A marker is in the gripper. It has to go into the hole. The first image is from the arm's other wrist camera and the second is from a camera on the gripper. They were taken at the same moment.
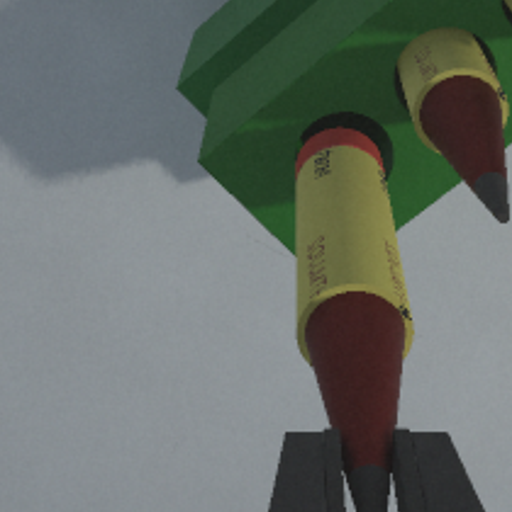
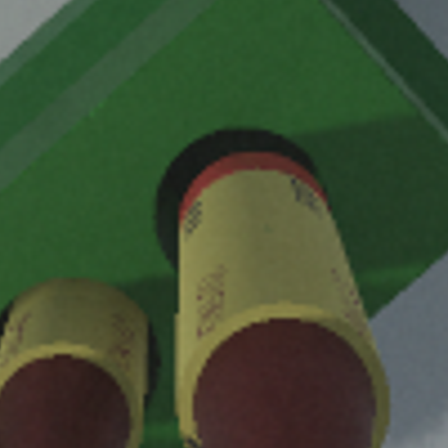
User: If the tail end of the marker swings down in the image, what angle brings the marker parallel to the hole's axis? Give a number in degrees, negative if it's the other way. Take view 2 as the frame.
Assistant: 0
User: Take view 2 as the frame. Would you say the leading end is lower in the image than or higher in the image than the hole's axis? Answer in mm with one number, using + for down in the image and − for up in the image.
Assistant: 0.2
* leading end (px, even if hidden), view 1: (339, 165)
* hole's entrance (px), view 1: (344, 157)
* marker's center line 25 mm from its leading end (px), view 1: (344, 225)
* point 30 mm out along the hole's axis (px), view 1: (352, 230)
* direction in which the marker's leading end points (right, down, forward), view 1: [0.00, -0.39, 0.92]
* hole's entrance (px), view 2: (242, 214)
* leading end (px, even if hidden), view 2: (254, 224)
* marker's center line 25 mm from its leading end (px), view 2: (265, 289)
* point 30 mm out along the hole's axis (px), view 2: (252, 290)
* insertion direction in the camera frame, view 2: [0.00, -0.10, 1.00]
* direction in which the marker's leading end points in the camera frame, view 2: [0.00, -0.10, 1.00]
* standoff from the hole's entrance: 3.9 mm
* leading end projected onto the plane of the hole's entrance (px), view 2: (253, 215)
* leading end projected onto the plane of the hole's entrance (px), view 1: (338, 157)
